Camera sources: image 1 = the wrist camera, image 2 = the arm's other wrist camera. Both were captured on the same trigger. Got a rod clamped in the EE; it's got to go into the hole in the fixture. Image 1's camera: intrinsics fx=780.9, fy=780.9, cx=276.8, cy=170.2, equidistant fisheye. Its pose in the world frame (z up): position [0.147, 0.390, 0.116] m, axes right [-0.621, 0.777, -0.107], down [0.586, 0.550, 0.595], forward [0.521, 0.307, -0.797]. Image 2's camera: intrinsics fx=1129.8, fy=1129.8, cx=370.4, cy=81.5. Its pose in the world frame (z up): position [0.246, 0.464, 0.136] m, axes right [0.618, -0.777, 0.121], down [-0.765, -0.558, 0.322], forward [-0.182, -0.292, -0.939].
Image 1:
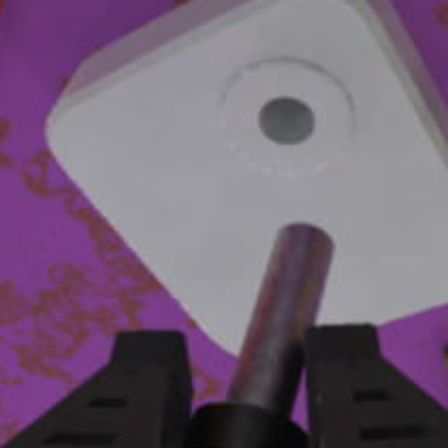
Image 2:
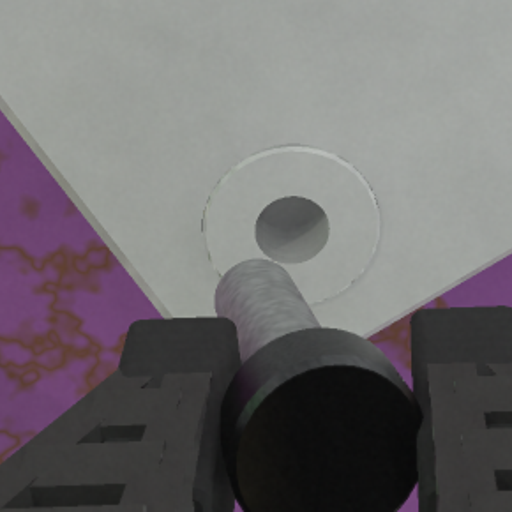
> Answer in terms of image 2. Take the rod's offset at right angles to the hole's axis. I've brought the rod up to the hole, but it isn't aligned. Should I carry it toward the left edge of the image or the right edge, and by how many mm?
The right edge, 4.6 mm

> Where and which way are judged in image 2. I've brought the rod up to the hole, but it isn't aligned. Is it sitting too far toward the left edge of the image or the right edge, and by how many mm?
The left edge, 4.6 mm

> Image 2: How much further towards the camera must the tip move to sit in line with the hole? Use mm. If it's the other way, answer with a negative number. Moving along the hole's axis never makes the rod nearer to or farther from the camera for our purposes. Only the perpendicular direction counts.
-4.2

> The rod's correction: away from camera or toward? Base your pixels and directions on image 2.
Away from the camera.

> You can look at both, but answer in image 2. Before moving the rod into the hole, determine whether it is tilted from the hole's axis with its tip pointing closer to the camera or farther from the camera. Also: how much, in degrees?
farther, 10 deg

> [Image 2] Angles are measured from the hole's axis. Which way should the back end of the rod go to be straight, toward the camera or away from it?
Away from the camera, by 10°.
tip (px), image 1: (306, 237)
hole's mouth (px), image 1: (286, 121)
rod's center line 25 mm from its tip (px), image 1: (259, 405)
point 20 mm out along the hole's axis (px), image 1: (271, 205)
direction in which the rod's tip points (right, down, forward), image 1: [0.24, -0.72, 0.65]
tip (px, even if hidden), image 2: (254, 295)
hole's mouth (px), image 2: (292, 230)
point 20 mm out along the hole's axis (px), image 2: (303, 320)
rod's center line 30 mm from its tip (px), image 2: (318, 429)
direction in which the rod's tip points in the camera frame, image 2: [-0.25, -0.13, 0.96]
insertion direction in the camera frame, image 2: [-0.12, -0.32, 0.94]
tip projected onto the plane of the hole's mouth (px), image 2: (249, 201)
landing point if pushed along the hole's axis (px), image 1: (317, 144)
